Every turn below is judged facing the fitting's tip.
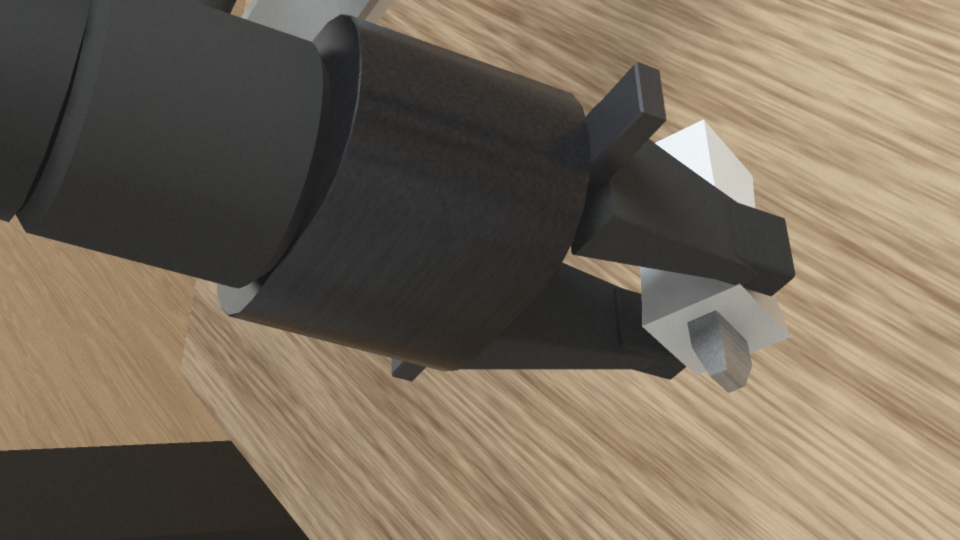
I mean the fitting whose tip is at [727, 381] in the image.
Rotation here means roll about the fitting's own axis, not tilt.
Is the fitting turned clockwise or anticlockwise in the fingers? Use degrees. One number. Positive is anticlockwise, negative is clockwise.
-27
